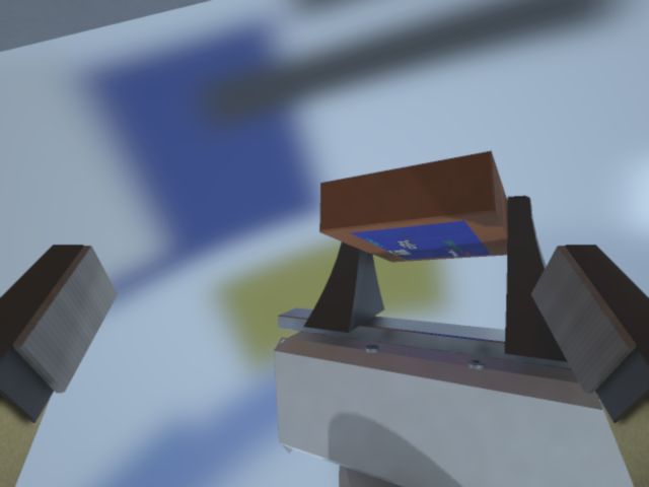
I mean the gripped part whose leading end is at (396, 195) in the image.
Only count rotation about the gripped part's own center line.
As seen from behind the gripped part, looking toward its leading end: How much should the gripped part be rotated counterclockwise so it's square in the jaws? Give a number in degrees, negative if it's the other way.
5

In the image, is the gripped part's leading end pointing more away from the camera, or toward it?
toward
